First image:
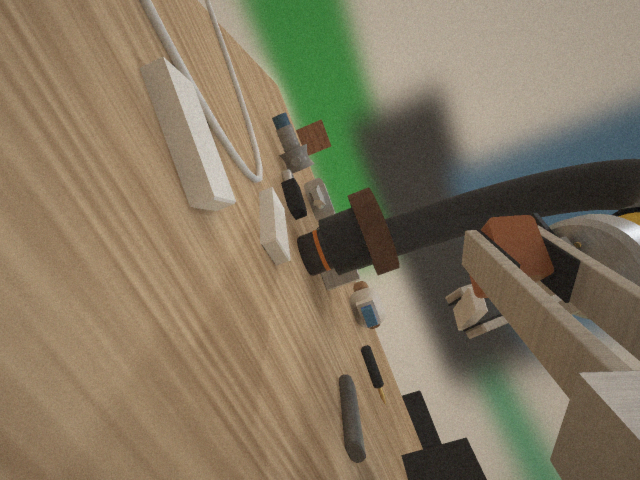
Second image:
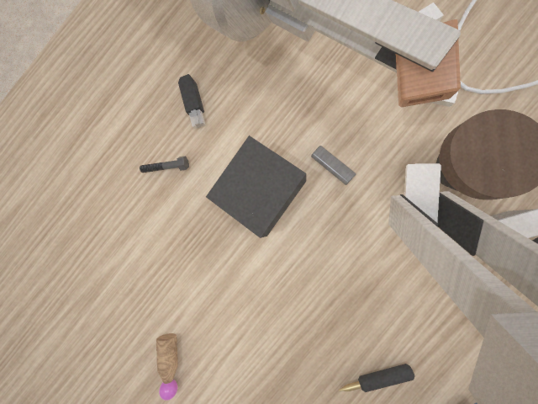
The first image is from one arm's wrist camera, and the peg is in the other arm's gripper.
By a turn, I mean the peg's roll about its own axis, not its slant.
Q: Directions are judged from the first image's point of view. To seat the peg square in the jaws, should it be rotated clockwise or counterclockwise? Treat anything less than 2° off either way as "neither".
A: Counterclockwise
